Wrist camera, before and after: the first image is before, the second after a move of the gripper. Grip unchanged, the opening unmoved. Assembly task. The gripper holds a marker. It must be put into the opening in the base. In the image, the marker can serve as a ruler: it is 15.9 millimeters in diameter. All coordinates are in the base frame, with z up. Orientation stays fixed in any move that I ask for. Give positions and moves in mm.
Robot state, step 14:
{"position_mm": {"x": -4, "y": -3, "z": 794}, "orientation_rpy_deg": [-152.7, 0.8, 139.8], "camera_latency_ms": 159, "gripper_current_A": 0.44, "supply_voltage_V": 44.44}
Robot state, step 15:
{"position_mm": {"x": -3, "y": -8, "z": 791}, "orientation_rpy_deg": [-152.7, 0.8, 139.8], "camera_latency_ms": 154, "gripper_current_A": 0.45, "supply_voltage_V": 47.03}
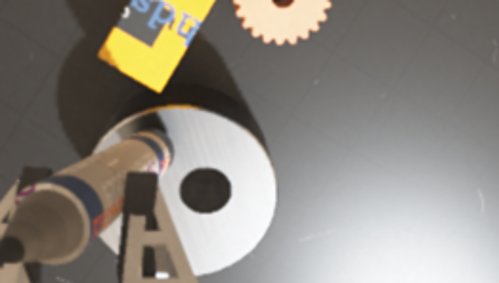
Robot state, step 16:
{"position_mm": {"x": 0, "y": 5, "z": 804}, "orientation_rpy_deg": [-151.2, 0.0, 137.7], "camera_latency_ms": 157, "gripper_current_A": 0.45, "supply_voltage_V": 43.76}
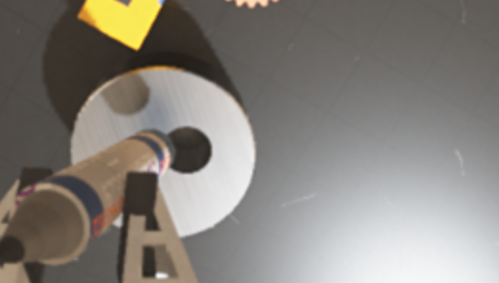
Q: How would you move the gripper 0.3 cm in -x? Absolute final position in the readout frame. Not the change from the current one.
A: {"x": -3, "y": 5, "z": 804}
